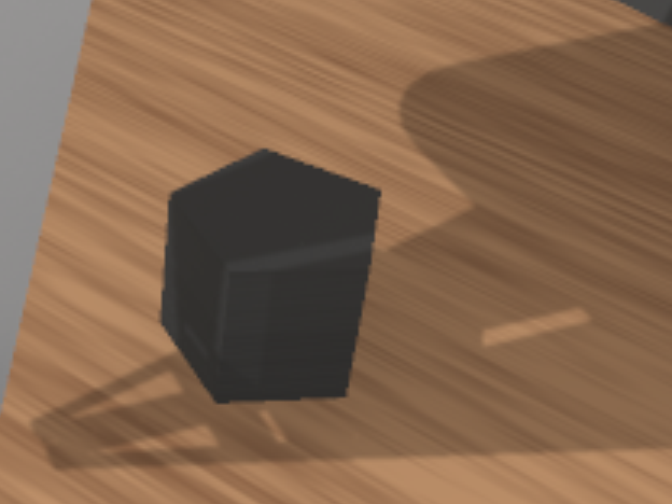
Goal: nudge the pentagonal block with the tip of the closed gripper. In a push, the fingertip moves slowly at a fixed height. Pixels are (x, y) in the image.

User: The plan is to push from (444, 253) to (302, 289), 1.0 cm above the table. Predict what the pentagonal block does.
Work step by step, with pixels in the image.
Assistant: In the image, it goes mostly left.
The center of mass is at (274, 278). Projected to the push's height, it's at (271, 296).
The push's line passes through the center of mass.
Pushing left, through the center of mass, slides it with almost no turn.
Answer: It slides along with almost no turn.
